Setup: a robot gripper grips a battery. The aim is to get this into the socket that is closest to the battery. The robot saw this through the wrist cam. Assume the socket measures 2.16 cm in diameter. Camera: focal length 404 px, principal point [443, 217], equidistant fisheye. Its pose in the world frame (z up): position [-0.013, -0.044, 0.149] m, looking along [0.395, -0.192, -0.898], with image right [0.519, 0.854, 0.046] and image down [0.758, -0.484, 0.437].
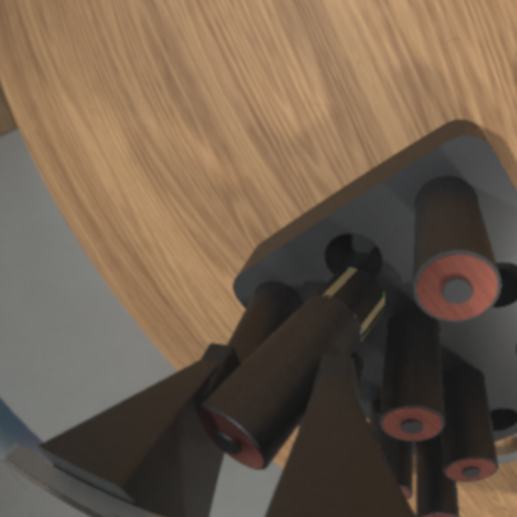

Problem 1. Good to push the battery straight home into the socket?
No. Tilt the battery's rear end 19° to the right, pivoting on its tip. Shift the battery 4.6 mm to the left and 5.9 mm toward the viewer. Then slide it straight in.
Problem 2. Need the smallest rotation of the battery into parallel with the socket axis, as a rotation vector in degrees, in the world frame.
[-13, 14, 0]
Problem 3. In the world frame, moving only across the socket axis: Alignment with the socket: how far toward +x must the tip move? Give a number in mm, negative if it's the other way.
-7.4
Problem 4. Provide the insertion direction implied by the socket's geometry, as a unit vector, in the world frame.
[0.00, 0.00, -1.00]
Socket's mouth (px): [353, 259]
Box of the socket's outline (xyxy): [324, 233, 382, 283]
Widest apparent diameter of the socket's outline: 59 px
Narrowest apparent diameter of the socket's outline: 49 px
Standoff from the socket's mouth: 11.7 mm
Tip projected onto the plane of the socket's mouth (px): [362, 275]
